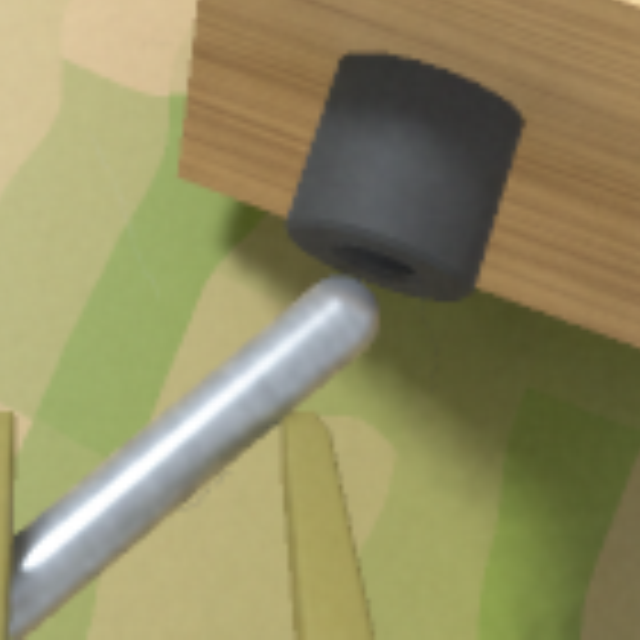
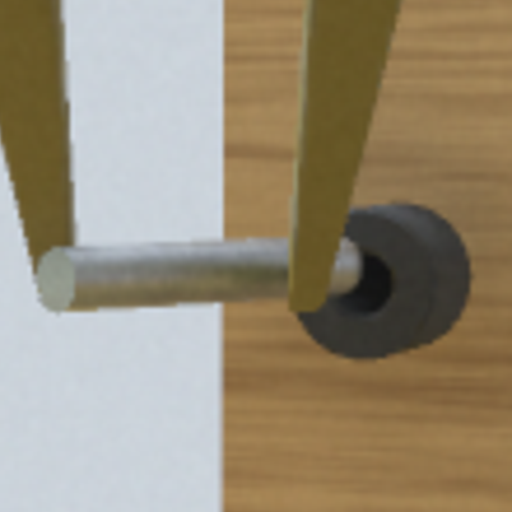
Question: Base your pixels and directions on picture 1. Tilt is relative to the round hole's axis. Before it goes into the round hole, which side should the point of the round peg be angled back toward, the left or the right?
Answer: It should be angled back toward the left.
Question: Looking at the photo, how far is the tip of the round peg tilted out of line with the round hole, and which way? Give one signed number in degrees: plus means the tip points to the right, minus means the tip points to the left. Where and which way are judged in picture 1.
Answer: 31°
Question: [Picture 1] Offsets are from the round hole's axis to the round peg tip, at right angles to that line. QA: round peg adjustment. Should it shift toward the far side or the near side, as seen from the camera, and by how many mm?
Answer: Far side, 1.6 mm
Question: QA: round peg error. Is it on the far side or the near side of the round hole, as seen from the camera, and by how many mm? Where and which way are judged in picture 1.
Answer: Near side, 1.6 mm
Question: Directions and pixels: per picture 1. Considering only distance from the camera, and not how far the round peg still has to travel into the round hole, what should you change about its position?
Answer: Move it farther from the camera
